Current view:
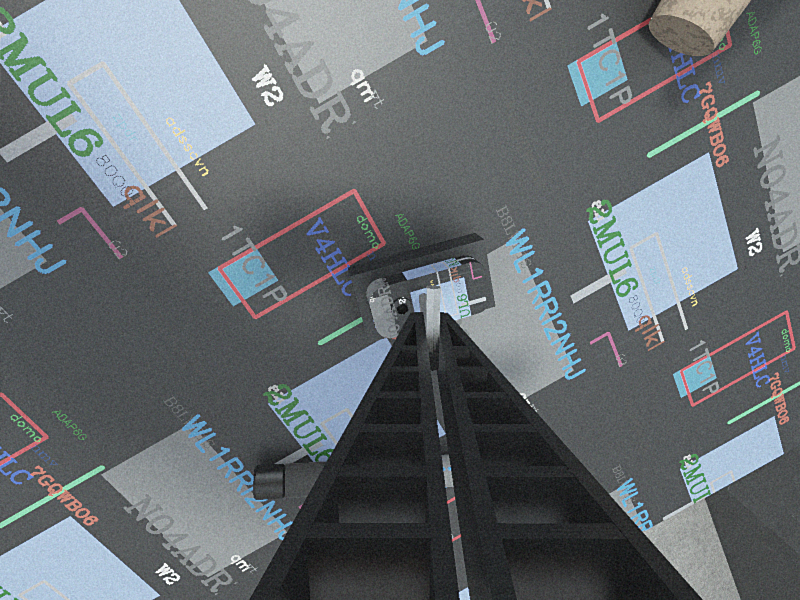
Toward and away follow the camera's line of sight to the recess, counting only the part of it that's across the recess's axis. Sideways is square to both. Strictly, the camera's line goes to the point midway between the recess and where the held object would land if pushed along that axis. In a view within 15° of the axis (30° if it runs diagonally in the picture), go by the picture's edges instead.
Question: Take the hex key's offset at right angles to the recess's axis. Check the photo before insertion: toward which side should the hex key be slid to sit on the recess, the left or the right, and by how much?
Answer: The left, 8.8 mm
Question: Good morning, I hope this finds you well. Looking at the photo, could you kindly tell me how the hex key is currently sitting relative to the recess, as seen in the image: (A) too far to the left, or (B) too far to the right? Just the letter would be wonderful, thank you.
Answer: B
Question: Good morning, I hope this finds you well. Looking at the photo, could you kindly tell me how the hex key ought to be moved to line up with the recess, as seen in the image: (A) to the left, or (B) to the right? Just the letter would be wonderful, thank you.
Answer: A
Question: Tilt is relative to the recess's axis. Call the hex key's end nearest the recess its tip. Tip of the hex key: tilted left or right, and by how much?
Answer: Right by 8°
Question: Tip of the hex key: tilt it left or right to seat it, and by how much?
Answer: Left by 8°
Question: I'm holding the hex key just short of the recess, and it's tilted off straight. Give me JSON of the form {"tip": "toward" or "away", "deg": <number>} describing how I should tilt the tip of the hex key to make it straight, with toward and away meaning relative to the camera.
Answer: {"tip": "toward", "deg": 8}
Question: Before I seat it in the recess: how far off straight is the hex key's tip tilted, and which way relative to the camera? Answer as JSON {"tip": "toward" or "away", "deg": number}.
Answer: {"tip": "away", "deg": 8}
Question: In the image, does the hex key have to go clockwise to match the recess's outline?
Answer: No.
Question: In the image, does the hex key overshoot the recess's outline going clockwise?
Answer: Yes.
